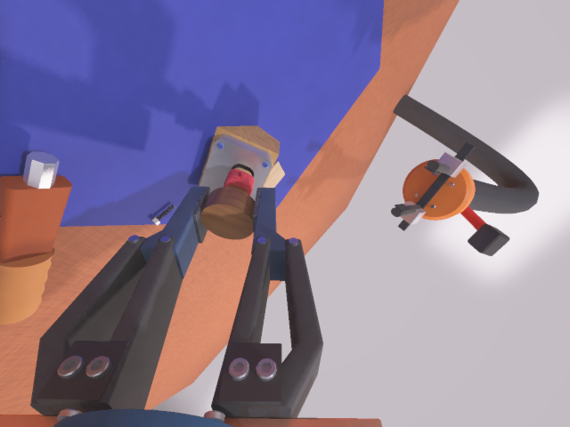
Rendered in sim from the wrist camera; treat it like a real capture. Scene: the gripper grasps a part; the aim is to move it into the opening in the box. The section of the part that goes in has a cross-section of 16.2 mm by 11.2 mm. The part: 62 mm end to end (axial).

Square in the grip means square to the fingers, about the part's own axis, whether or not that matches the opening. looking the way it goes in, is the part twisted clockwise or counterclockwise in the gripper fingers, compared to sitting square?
clockwise

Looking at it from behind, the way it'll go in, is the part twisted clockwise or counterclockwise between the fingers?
clockwise

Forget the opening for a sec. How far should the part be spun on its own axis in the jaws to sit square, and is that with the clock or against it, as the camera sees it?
24 degrees against the clock
